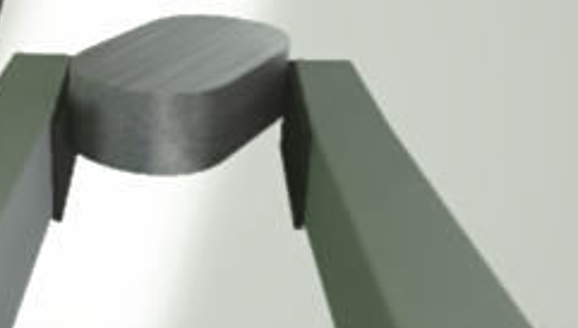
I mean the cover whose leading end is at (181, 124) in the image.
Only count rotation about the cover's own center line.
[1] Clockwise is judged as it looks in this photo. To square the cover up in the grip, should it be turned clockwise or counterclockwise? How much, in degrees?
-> Counterclockwise, 28 degrees
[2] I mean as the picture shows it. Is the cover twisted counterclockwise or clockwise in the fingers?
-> Clockwise
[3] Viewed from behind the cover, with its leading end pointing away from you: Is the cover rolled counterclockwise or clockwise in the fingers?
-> Clockwise
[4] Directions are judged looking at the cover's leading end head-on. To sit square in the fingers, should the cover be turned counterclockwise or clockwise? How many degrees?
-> Clockwise, 28 degrees
